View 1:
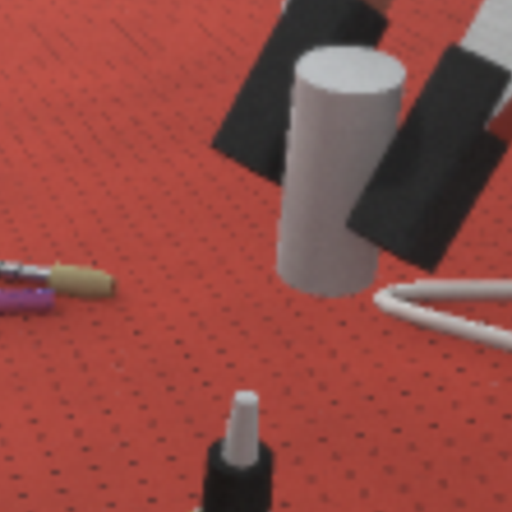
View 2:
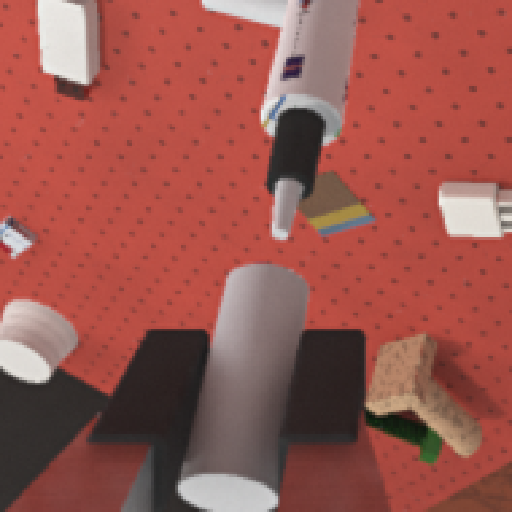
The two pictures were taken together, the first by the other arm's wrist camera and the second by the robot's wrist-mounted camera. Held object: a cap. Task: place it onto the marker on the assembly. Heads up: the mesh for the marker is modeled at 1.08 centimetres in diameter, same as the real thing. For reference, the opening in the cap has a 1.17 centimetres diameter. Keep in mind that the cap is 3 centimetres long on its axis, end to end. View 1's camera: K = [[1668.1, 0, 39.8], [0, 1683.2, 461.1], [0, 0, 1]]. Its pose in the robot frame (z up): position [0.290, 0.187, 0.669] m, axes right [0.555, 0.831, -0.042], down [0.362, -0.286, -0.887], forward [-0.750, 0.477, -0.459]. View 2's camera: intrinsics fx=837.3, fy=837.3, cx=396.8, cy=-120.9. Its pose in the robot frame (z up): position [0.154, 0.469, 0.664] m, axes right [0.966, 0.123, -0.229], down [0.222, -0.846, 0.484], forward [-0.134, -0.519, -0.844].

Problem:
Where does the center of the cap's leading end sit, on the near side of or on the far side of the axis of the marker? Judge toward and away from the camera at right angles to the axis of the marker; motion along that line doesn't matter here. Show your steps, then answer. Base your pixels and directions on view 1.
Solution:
View 1: leading end at (325, 271), marker at (246, 396)
View 2: leading end at (268, 285), marker at (280, 234)
Let g be the gap along the axis, d the offset away from view 1's camera, and s the offset to the right in view 1
s ≈ 9.0 mm
In view 1 it looks 18.0 mm out along the axis: 0.81 g + 0.58 d - 0.01 s = 18.0
In view 2 it looks 8.0 mm out along the axis: 0.86 g - 0.33 d - 0.4 s = 8.0
Solving: g = 16.6 mm, d = 8.0 mm
Answer: Far side
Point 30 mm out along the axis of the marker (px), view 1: (264, 208)
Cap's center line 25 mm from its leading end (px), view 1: (346, 103)
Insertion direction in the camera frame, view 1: [0.00, 0.79, 0.62]
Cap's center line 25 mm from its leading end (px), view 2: (235, 455)
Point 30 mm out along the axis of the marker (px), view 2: (247, 404)
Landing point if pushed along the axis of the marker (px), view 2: (285, 197)
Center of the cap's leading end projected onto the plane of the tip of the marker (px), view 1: (313, 371)
